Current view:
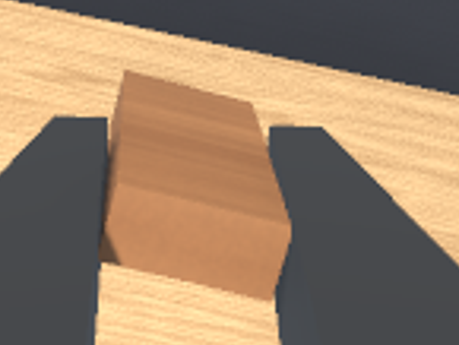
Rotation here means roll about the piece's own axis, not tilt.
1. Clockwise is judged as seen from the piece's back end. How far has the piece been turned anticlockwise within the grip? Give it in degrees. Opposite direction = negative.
-12
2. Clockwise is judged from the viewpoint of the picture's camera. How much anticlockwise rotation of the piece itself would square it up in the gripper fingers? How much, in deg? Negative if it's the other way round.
12
